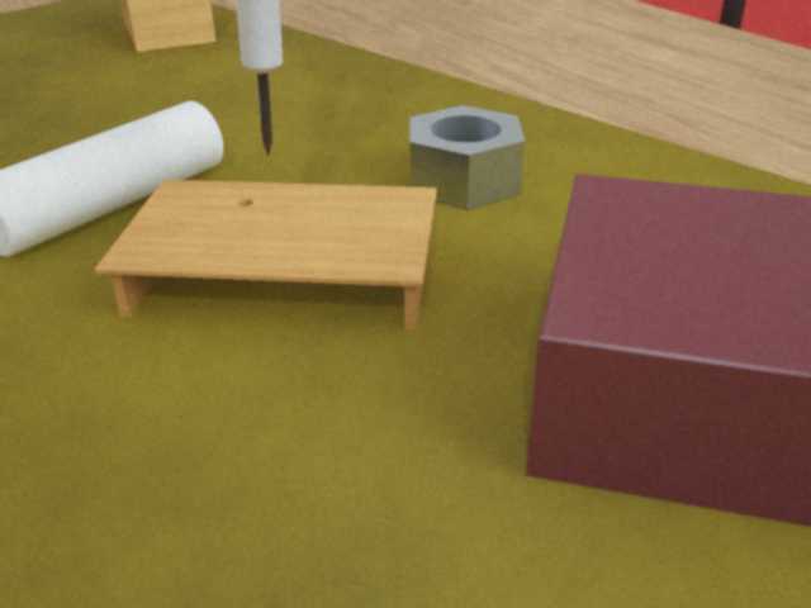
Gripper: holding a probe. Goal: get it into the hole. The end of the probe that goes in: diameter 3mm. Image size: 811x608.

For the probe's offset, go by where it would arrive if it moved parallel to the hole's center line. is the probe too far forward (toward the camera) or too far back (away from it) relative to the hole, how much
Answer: too far forward, 7 mm
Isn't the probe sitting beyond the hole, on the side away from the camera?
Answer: No
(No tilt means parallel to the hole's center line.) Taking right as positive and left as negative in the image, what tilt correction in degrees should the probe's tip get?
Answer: 2°
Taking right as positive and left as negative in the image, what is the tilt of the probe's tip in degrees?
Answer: -2°
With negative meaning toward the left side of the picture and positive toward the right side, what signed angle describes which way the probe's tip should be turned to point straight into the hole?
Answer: +2°
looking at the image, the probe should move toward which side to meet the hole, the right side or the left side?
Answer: the left side
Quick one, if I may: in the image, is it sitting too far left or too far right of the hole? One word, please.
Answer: right
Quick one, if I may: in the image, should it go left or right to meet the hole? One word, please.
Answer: left
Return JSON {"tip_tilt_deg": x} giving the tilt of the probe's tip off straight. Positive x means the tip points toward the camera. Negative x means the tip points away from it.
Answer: {"tip_tilt_deg": -3}
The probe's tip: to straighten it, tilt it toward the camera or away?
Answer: Toward, by 3°.
